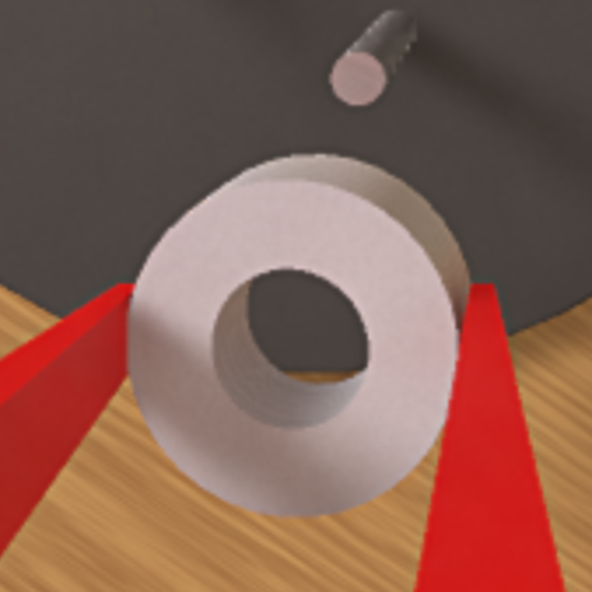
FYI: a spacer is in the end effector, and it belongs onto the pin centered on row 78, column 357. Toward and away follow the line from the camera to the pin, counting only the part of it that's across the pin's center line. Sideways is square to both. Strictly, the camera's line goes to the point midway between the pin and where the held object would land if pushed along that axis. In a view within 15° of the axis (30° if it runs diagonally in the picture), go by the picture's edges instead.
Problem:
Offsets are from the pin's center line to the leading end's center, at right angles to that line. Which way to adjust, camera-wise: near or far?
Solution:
Near.

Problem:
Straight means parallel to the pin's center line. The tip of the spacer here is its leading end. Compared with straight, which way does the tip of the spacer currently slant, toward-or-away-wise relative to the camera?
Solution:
Toward the camera

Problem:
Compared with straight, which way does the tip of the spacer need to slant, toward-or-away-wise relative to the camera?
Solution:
Away from the camera

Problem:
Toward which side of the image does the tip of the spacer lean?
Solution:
Right

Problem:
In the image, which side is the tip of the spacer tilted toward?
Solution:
Right
